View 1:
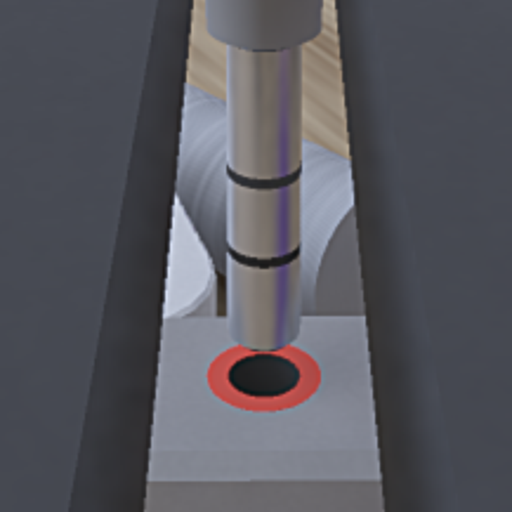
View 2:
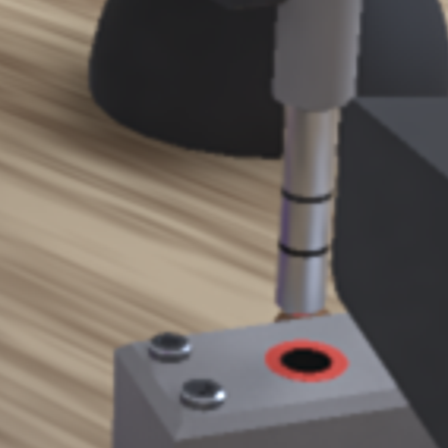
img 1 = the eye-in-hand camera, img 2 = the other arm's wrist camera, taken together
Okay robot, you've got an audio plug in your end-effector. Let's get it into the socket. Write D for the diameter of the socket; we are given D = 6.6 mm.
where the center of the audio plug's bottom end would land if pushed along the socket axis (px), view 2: (296, 349)
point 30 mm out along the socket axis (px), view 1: (264, 76)
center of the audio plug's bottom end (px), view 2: (299, 308)
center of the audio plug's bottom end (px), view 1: (264, 337)
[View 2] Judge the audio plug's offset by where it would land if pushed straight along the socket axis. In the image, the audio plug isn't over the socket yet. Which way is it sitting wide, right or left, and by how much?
Left, 1.3 mm
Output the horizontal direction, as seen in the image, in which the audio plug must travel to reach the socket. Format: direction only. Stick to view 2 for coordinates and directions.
right
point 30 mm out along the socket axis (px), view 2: (320, 149)
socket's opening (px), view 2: (306, 360)
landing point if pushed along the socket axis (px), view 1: (264, 396)
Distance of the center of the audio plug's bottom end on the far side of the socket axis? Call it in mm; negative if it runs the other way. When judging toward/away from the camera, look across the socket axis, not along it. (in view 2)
2.8
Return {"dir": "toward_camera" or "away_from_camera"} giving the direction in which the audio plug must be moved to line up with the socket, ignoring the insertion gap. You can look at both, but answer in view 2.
{"dir": "toward_camera"}
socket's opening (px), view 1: (264, 375)
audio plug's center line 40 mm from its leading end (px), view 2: (318, 17)
